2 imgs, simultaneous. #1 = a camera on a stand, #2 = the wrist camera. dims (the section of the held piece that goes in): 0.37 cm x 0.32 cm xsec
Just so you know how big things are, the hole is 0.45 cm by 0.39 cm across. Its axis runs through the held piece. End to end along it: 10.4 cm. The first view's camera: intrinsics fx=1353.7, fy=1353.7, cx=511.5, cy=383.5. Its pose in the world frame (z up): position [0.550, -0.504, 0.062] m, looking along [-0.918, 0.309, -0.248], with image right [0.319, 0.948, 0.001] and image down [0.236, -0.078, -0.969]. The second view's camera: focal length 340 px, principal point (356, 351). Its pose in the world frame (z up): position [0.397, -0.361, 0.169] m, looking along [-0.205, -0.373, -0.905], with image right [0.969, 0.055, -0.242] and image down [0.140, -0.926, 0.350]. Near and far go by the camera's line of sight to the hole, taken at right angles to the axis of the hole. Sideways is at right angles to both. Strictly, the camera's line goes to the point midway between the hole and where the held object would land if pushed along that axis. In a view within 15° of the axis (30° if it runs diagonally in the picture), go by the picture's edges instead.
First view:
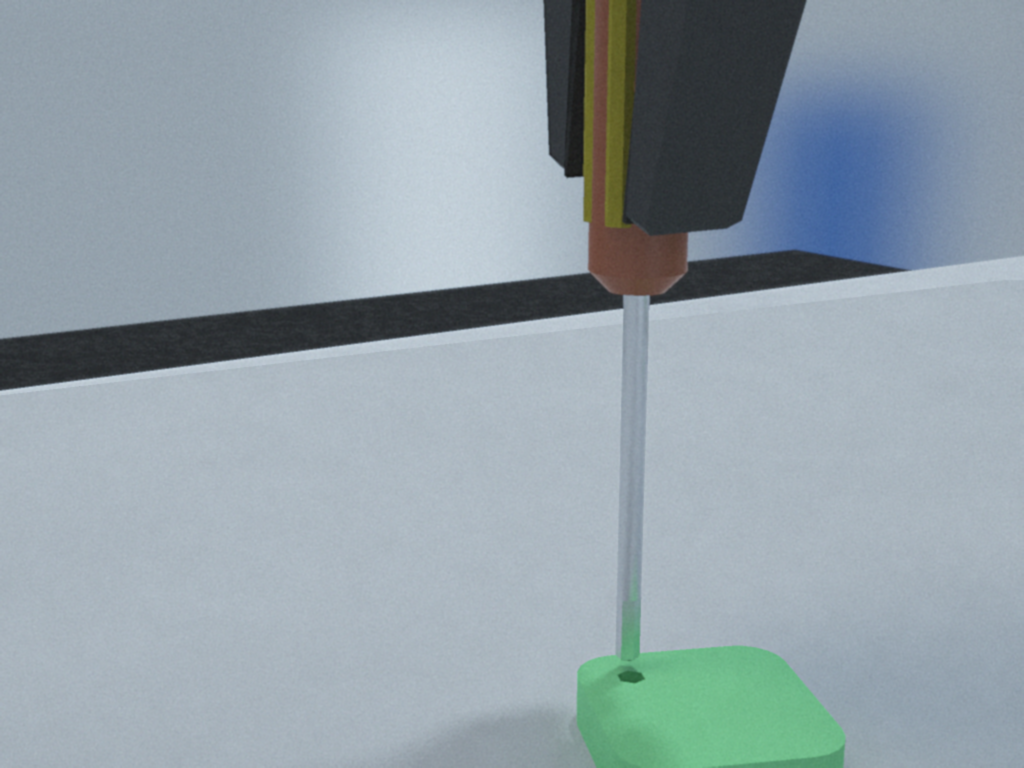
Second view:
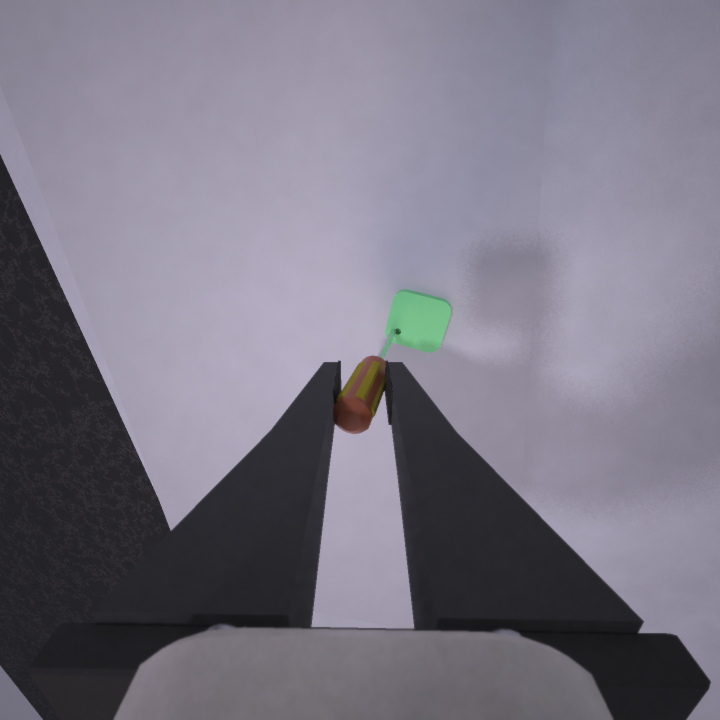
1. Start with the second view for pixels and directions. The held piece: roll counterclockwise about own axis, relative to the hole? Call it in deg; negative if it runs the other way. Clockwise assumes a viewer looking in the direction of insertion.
13
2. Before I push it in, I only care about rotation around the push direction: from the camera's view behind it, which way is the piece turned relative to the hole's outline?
Counterclockwise
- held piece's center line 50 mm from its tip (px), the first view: (635, 339)
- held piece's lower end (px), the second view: (393, 331)
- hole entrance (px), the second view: (397, 331)
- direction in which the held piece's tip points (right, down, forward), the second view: [0.24, -0.35, 0.91]
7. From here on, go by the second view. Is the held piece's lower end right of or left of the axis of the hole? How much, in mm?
left, 2.7 mm
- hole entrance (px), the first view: (631, 677)
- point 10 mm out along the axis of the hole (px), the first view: (632, 616)
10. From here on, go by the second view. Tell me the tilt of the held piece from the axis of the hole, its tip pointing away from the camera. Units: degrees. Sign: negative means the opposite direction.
0
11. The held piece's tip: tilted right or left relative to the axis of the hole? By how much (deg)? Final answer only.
0°
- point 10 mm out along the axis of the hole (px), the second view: (395, 336)
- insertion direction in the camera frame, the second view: [0.24, -0.35, 0.90]
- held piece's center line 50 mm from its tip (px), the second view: (378, 361)
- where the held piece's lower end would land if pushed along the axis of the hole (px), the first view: (627, 669)
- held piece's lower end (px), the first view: (627, 656)
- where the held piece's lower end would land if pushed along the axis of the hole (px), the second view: (393, 330)
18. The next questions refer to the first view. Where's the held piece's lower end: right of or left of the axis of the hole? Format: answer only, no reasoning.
left
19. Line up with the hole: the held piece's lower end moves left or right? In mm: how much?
right, 0.6 mm
